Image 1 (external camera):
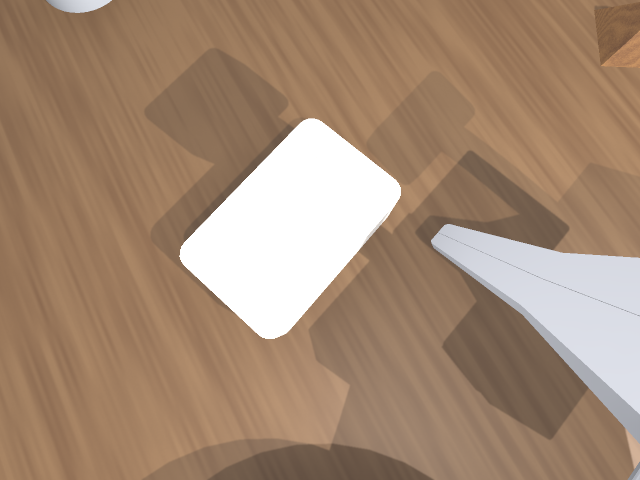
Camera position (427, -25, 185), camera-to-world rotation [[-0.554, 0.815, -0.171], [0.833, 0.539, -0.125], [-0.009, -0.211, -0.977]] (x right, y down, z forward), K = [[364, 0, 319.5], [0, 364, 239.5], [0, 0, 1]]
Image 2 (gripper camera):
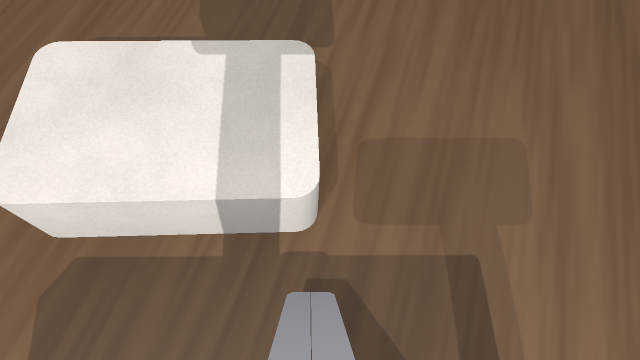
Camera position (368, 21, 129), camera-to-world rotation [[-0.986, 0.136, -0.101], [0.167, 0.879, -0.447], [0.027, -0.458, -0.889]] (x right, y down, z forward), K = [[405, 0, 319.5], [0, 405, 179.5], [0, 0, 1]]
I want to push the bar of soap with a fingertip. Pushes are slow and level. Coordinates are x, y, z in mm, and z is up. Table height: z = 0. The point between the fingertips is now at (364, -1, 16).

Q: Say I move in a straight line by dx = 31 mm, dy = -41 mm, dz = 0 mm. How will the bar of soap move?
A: It slides along with almost no turn.

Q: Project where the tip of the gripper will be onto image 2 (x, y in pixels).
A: (192, 179)
